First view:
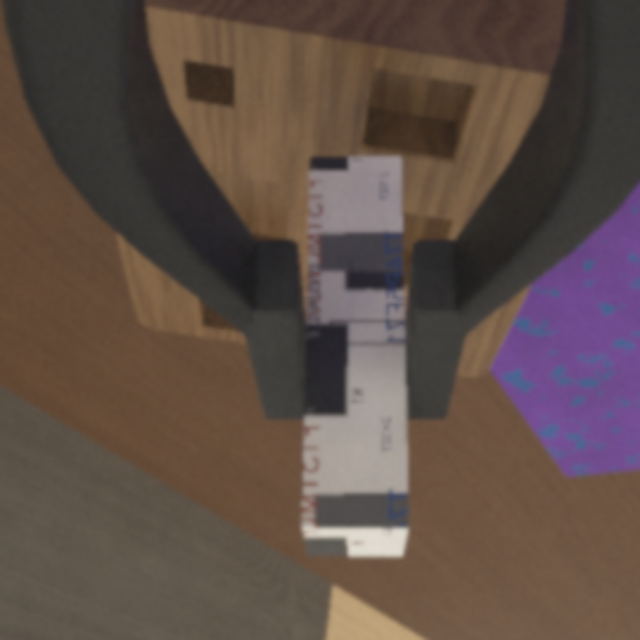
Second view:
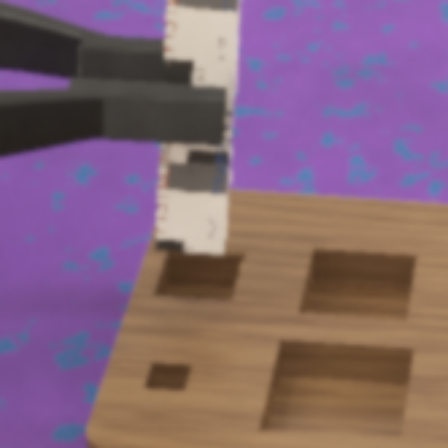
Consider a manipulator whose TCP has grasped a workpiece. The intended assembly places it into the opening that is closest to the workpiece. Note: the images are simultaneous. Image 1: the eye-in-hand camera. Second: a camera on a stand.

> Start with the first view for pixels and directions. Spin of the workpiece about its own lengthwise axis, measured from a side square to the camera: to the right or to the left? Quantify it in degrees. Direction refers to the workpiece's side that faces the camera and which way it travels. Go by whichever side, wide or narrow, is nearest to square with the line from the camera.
0 degrees

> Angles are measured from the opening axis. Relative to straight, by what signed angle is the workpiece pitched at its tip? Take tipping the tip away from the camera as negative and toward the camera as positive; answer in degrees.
+3°

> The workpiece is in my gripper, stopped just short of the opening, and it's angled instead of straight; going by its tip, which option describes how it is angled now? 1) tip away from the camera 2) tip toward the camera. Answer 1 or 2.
2

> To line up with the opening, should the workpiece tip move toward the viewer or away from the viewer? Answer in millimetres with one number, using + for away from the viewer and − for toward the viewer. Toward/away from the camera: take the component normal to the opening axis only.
0.2

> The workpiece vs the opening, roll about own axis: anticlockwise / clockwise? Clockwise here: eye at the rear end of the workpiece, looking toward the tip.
anticlockwise

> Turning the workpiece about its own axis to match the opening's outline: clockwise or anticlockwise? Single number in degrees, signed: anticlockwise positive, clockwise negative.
-6

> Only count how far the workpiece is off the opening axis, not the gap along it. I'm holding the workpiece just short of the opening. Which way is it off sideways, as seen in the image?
Left.

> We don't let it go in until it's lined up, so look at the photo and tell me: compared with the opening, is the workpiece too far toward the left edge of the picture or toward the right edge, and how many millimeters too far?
Toward the left edge, 10.7 mm

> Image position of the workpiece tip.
(355, 186)

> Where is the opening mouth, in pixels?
(415, 118)

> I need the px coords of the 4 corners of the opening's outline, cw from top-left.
(373, 70), (474, 87), (453, 161), (361, 146)

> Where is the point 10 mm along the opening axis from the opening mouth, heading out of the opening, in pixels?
(411, 155)

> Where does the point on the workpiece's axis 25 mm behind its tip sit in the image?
(355, 293)

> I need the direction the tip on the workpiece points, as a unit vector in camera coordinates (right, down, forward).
[0.00, -0.95, 0.32]

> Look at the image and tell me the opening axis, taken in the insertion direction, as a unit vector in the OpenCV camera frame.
[0.11, -0.92, 0.37]

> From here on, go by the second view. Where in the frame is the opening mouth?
(199, 272)

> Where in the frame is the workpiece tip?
(192, 235)

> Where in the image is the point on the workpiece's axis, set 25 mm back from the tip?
(196, 150)

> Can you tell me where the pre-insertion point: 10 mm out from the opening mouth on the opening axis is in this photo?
(198, 242)

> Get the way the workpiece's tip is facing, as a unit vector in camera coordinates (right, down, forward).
[-0.10, 0.94, 0.33]

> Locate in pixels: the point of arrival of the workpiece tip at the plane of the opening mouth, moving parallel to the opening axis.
(193, 297)

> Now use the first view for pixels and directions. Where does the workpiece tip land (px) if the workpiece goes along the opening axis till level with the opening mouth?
(365, 111)

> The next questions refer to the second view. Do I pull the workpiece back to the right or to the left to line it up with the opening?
right

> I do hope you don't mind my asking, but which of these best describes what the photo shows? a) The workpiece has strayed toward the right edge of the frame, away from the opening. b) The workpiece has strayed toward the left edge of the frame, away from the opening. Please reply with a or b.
b
